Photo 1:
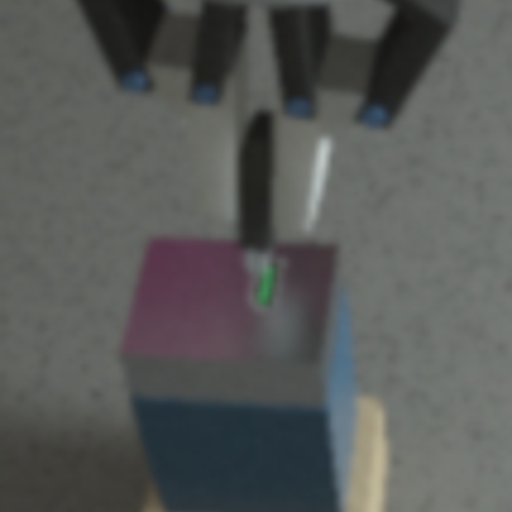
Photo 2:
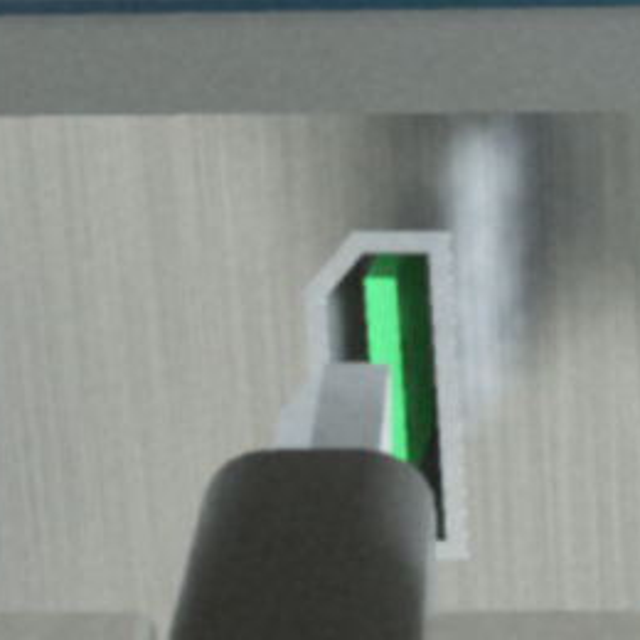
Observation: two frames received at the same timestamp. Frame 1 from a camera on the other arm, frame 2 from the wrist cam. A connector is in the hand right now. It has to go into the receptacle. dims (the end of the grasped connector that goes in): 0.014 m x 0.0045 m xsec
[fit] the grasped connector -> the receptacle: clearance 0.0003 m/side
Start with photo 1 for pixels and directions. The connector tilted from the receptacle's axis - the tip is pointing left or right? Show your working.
Tip at (260, 253)
30 mm back along its center line: (261, 163)
If it were straight, that would be at (246, 161)
The difference has a component of 15.0 px right
At about 4.56 px/mm, that's 15.0 / 4.56 = 3.3 mm
Its tail end leans asin(3.3 / 30) = 6° that way, so its tip points left
Answer: Left

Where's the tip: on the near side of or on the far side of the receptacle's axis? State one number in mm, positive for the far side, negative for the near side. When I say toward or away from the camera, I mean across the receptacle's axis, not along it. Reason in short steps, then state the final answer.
Photo 1: tip at (260, 253), receptacle at (265, 283)
Photo 2: tip at (338, 514), receptacle at (384, 398)
Let g be the gap along the axis, d the offset away from photo 1's camera, and s the offset to the right in photo 1
s ≈ -0.1 mm
In photo 1 it looks 7.3 mm out along the axis: 0.66 g + 0.75 d = 7.3
In photo 2 it looks 5.1 mm out along the axis: 0.47 g - 0.71 d - 0.53 s = 5.1
Solving: g = 10.9 mm, d = 0.1 mm
Answer: 0.1

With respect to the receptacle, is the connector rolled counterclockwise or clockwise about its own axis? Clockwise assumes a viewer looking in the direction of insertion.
Clockwise

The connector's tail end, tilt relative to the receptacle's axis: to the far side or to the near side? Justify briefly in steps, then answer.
Tip at (260, 253)
30 mm back along its center line: (261, 163)
If it were straight, that would be at (246, 161)
The difference has a component of 3.6 px to the near side
At about 3.16 px/mm, that's 3.6 / 3.16 = 1.1 mm
Its tail end leans asin(1.1 / 30) = 2° that way, so its tip points to the far side
Answer: Near side

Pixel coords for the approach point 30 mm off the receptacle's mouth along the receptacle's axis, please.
(252, 196)

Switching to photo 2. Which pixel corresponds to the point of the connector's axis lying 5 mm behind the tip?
(329, 577)

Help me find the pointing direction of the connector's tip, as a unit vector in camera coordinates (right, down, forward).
[-0.01, -0.25, 0.97]

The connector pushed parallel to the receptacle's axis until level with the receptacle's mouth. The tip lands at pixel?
(381, 396)

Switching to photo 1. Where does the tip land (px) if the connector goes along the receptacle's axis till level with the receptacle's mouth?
(265, 283)
